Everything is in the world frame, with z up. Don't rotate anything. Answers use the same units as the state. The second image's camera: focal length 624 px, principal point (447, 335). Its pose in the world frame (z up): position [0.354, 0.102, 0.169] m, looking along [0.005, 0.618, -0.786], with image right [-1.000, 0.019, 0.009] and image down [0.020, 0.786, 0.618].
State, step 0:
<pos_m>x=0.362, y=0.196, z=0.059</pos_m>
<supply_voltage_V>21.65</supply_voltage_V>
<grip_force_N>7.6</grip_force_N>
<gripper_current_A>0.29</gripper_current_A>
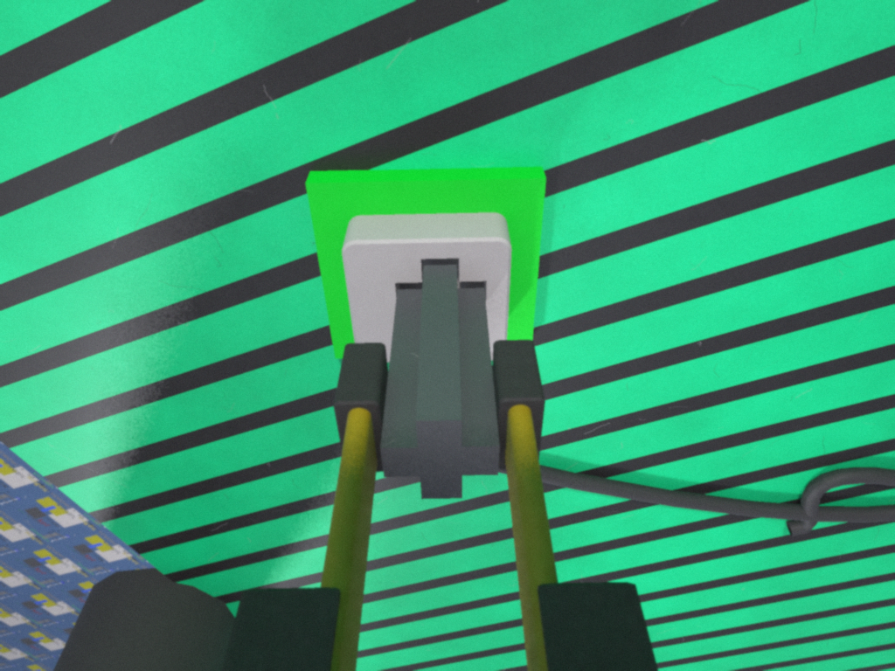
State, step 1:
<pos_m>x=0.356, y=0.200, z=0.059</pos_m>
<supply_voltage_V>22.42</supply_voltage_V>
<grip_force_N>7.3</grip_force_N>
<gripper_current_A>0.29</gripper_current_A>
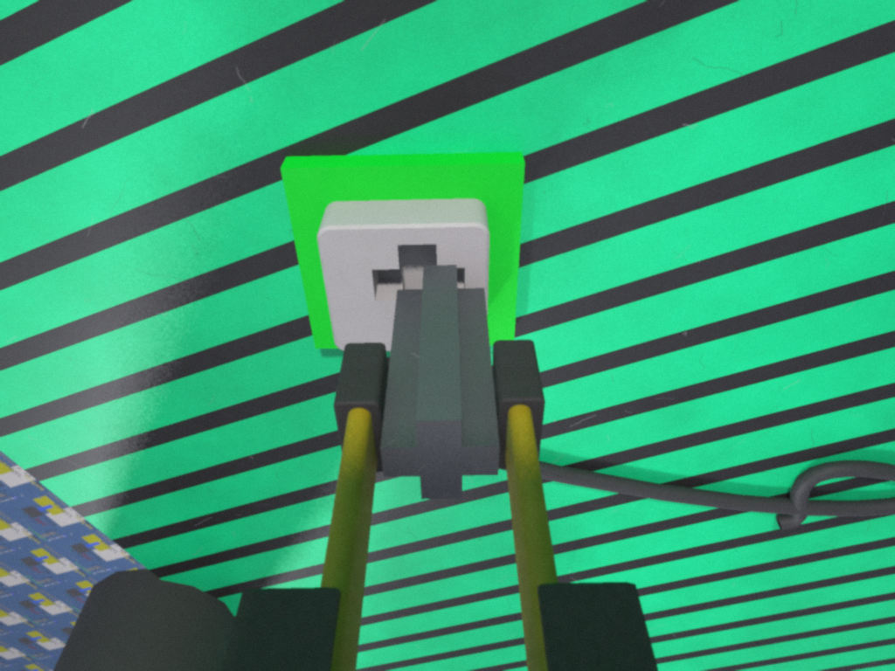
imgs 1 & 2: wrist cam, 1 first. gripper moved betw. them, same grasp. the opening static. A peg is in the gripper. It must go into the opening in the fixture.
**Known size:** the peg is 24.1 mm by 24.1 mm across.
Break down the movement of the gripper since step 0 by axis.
x=-0.006, y=0.004, z=0.000
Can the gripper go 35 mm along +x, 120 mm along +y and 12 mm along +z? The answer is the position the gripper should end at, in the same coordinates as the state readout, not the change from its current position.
x=0.391, y=0.320, z=0.071
